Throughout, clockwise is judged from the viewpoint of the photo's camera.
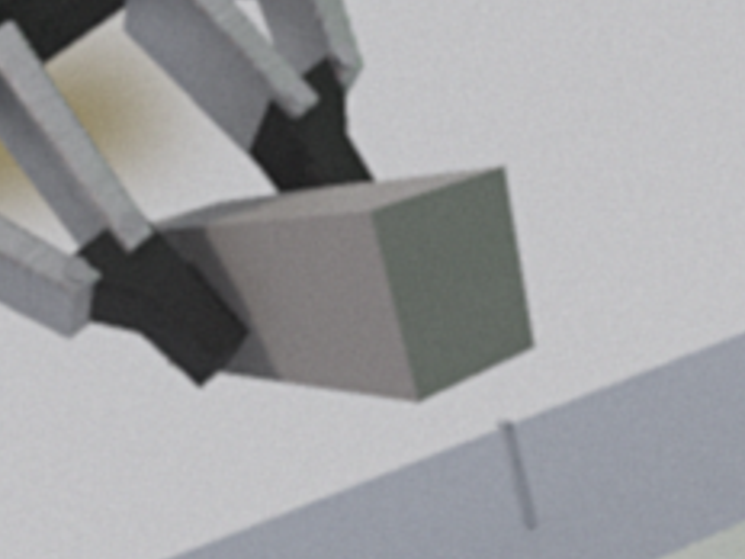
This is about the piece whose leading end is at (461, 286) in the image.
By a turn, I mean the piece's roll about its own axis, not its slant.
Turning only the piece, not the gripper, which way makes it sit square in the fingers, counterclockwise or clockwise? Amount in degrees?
16.4 degrees counterclockwise
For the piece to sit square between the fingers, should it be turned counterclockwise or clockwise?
Counterclockwise
